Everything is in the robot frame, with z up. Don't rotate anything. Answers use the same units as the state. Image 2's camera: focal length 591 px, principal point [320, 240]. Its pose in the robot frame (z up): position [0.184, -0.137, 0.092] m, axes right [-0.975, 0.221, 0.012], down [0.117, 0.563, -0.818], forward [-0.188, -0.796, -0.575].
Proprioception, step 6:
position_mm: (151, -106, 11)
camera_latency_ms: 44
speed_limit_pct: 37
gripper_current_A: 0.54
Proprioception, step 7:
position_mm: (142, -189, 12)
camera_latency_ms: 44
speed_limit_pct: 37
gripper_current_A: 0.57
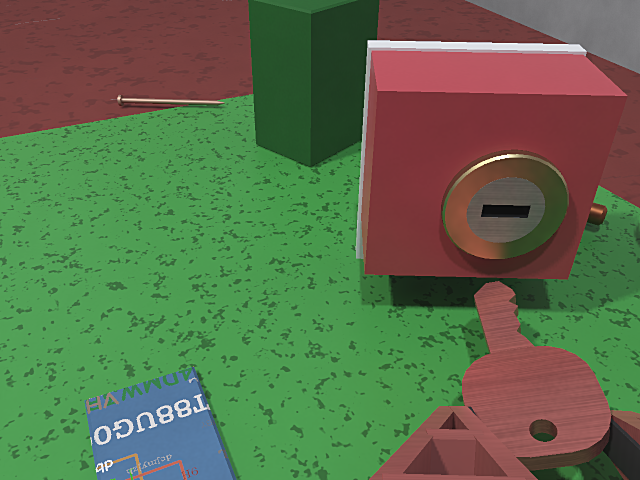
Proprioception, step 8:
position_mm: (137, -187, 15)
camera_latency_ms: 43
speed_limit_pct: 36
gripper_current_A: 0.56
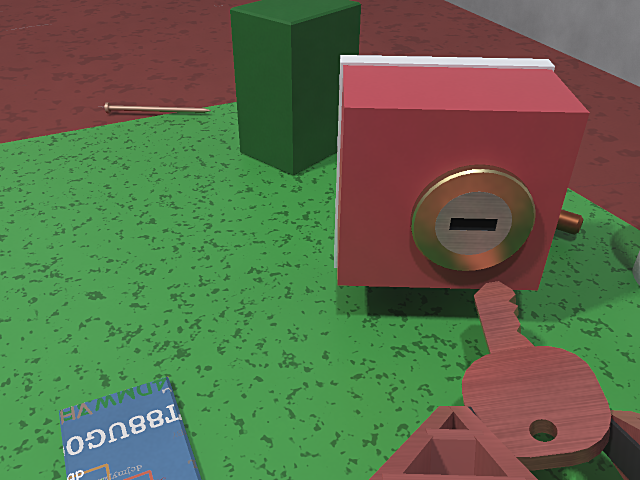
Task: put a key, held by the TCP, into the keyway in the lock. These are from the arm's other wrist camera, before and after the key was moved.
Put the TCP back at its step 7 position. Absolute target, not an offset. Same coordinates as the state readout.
(142, -189, 12)
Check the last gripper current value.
0.56 A
